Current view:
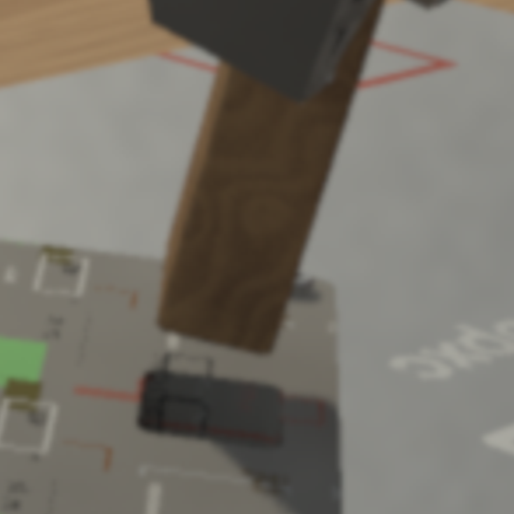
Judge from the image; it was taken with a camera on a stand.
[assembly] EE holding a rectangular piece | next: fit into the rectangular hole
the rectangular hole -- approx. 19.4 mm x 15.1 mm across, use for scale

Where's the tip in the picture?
[216, 302]
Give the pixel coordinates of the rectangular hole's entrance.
[211, 407]
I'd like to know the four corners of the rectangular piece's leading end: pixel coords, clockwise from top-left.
[174, 251], [268, 273], [260, 356], [163, 332]
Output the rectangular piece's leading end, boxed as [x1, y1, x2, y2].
[163, 251, 268, 356]
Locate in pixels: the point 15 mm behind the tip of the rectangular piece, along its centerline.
[249, 195]
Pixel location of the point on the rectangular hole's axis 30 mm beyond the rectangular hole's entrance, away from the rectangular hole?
[239, 140]
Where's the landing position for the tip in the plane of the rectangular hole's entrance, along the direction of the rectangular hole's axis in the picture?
[209, 369]
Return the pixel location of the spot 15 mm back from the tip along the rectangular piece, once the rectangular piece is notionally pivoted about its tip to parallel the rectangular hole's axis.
[230, 172]
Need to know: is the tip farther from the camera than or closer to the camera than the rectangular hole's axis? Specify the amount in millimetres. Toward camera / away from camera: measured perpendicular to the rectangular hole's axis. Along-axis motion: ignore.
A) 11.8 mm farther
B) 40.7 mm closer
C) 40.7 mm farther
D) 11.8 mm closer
A
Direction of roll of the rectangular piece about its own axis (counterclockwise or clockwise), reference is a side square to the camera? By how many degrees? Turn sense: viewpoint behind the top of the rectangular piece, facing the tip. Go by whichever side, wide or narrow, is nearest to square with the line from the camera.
6 degrees counterclockwise
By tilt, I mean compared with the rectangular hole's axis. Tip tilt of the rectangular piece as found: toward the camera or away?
As found, the tip is tilted 18° away from the camera.
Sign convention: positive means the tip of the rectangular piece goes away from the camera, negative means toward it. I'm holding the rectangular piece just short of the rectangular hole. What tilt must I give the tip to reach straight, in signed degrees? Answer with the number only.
-18
